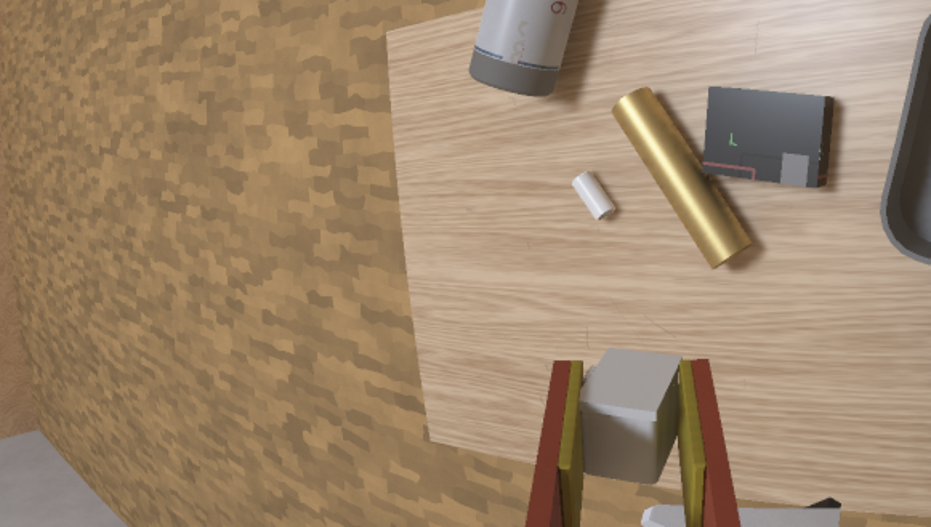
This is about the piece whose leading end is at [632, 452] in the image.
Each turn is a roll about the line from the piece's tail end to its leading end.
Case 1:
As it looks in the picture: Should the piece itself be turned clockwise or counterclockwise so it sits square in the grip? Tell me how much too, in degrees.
counterclockwise, 17 degrees
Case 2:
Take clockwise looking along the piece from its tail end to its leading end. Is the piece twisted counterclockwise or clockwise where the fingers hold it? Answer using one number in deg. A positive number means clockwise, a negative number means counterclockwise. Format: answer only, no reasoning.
17
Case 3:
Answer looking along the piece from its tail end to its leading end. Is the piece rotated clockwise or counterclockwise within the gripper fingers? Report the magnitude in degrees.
clockwise, 17 degrees
